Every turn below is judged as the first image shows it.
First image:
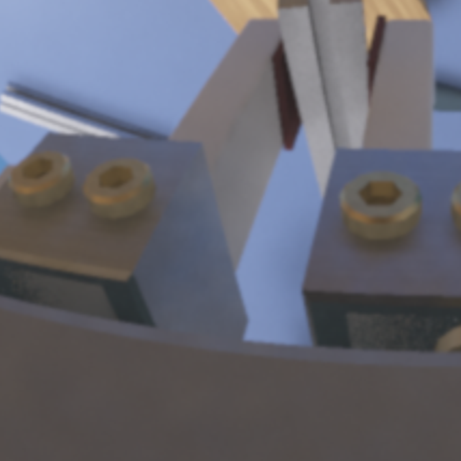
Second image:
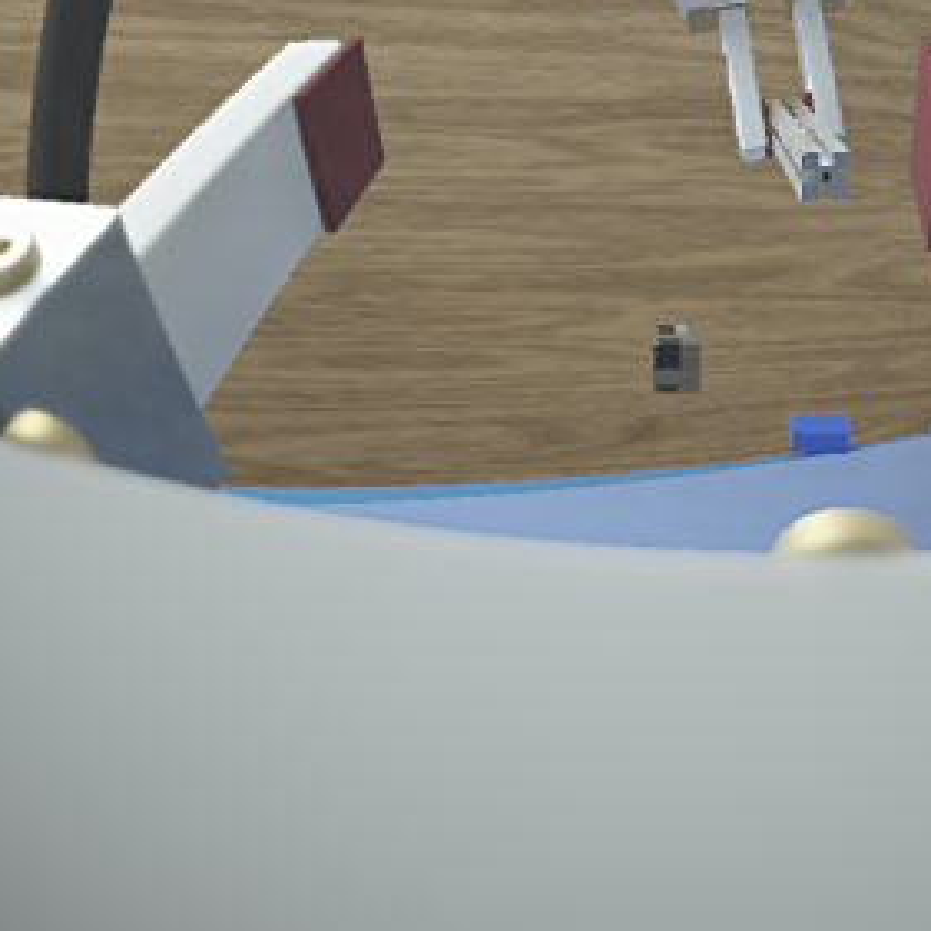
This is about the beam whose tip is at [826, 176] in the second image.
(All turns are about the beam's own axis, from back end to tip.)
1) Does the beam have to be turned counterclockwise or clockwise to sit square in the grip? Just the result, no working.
clockwise
